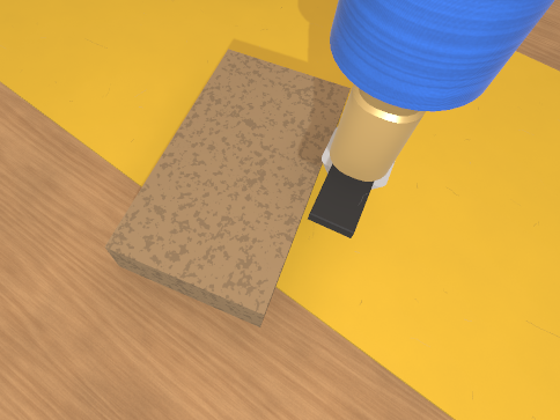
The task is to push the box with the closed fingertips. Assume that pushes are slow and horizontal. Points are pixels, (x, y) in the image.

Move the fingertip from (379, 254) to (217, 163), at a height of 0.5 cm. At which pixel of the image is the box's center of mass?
(242, 171)

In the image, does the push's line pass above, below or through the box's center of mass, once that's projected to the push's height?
Through it

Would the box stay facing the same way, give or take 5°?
Yes
